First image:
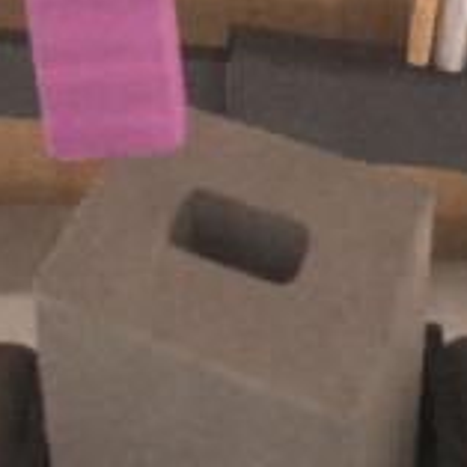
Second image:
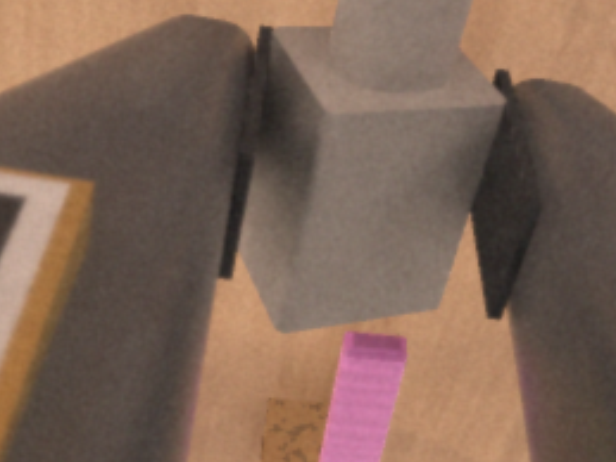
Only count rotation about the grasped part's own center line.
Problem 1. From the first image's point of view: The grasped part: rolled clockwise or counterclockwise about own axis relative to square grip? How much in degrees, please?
Clockwise, 23.1°
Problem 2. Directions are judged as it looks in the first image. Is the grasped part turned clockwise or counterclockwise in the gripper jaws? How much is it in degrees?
Clockwise, 23.1°
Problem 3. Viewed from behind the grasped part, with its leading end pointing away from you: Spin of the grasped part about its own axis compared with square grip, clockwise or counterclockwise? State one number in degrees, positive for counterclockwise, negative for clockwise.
+23.1
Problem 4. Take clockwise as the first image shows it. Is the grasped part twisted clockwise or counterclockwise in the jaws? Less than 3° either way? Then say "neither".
Clockwise
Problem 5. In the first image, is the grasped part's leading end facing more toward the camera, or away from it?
Toward
